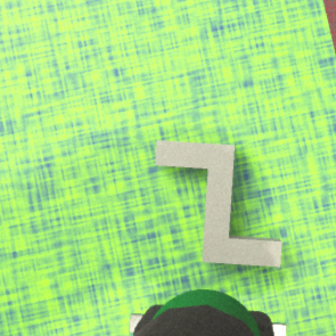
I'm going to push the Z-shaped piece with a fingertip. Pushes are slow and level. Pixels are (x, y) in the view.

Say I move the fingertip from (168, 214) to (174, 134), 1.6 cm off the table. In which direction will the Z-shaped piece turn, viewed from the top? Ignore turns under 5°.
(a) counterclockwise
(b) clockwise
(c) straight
b
